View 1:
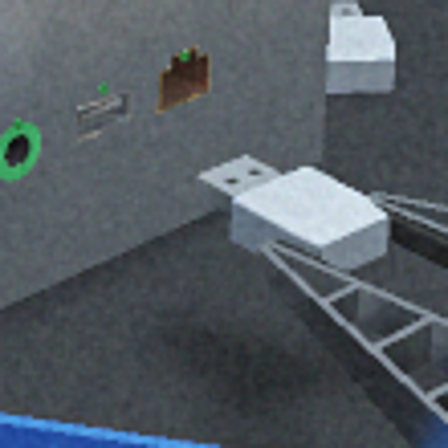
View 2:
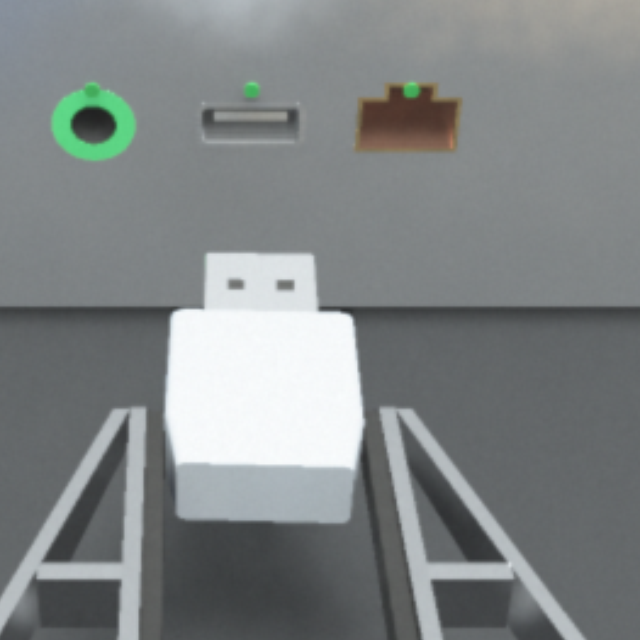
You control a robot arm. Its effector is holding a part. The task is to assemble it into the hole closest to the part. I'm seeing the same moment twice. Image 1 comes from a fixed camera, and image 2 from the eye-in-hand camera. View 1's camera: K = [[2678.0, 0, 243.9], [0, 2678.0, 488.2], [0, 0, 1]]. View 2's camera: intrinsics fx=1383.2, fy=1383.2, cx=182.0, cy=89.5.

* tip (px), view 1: (220, 175)
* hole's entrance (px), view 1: (102, 115)
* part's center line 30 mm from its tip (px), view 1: (342, 243)
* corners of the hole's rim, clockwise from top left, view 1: (77, 113), (128, 92), (128, 118), (77, 139)
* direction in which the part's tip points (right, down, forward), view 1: [-0.69, -0.44, 0.57]
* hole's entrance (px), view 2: (250, 125)
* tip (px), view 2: (259, 268)
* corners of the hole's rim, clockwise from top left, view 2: (202, 108), (299, 108), (298, 141), (202, 141)
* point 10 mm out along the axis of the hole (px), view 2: (254, 167)
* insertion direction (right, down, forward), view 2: [0.00, -0.51, 0.86]
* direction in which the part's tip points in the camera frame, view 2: [0.04, -0.52, 0.85]
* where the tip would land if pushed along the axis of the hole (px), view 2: (248, 125)
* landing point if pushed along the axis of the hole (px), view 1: (101, 116)
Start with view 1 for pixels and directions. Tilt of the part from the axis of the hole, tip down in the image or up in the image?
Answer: up
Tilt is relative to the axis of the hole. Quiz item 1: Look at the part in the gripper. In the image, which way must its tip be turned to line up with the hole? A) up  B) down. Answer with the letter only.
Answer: B
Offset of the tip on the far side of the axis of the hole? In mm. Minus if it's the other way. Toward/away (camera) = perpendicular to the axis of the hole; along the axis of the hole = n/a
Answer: -0.2
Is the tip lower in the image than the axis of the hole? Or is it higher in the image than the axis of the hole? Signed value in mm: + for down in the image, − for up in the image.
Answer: 0.2
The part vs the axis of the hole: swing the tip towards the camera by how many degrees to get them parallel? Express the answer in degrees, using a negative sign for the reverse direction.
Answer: 1
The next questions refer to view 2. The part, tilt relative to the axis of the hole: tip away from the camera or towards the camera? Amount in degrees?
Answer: towards, 1°
